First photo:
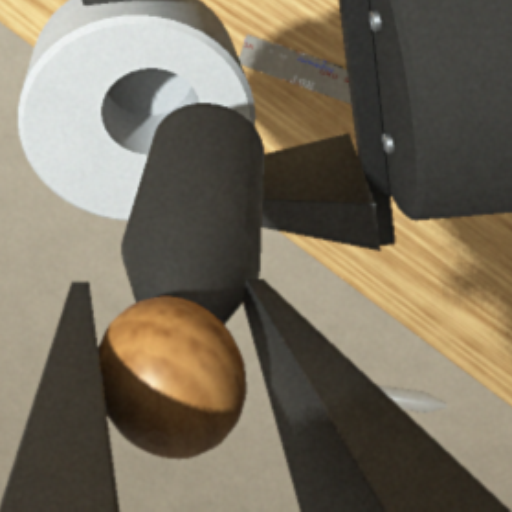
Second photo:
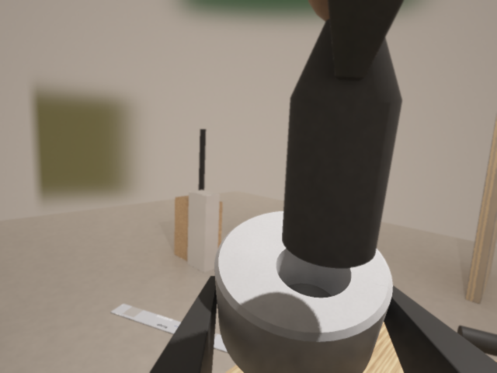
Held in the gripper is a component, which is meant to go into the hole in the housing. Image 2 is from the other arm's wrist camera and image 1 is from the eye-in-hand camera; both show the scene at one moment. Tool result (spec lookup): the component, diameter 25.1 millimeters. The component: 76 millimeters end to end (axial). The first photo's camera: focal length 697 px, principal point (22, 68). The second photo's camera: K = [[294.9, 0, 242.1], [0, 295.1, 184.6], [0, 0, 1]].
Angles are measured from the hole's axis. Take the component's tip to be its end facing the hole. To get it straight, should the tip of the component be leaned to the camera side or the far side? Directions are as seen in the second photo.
Lean it 11° to the far side.
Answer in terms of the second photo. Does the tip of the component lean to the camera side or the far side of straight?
It leans to the camera side, by 11°.
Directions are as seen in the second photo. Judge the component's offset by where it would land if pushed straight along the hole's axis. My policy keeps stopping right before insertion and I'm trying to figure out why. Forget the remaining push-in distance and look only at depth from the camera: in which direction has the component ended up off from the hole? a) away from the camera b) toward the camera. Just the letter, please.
b
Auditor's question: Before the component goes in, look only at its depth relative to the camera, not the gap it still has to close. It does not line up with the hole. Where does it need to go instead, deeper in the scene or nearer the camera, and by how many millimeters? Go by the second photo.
Deeper in the scene, 12 mm
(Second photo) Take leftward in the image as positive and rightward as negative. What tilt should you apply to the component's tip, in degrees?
2°
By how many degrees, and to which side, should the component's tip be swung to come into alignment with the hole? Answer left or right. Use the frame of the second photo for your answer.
2 degrees, left
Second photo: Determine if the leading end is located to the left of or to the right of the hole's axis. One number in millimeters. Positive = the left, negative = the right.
-3
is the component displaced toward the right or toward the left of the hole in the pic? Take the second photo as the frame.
toward the right
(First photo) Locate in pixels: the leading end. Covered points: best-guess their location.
(207, 149)
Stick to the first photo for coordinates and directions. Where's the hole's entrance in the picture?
(150, 112)
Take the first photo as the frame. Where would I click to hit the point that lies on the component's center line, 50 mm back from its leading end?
(181, 303)
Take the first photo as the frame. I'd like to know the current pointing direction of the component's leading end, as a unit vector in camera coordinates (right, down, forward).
[0.31, -0.43, 0.85]
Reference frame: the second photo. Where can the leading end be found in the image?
(326, 243)
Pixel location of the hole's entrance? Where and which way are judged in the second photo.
(312, 267)
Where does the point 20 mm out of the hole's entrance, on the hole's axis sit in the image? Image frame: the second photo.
(319, 221)
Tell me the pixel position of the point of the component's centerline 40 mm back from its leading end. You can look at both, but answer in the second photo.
(343, 93)
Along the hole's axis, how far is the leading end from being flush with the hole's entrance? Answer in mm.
22 mm
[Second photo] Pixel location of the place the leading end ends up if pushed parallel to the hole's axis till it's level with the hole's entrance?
(318, 296)
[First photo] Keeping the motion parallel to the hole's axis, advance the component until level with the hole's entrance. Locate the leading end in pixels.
(197, 106)
